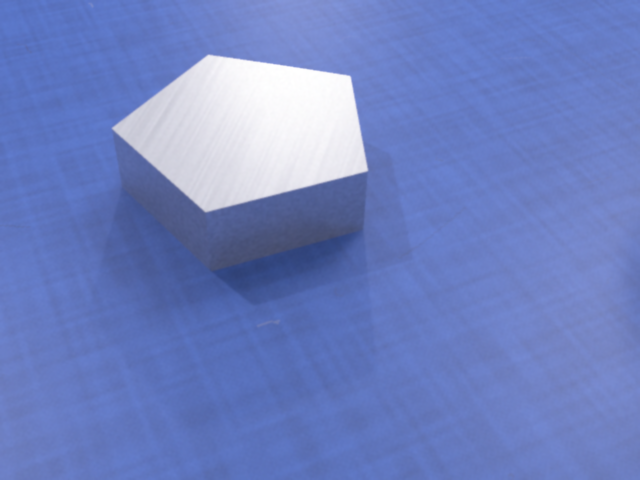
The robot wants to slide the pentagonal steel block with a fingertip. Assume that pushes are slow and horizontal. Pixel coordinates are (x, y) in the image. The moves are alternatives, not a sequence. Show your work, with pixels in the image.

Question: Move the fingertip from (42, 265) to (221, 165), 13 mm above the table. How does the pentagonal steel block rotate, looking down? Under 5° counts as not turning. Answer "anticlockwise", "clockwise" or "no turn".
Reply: Center of mass: (250, 153)
Looking along the push, its line passes 1 mm left of the center of mass.
That leaves almost no lever to turn it.
Answer: no turn

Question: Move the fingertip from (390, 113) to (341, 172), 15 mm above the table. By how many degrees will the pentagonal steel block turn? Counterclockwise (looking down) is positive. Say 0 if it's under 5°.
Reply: Center of mass: (250, 153)
Looking along the push, its line passes 32 mm left of the center of mass.
Pushing on the left turns it clockwise.
Answer: -19

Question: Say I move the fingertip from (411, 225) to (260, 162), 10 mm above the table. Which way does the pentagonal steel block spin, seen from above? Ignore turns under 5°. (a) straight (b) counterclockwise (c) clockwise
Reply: Center of mass: (250, 153)
The line of the push goes through the center of mass.
That leaves almost no lever to turn it.
Answer: a
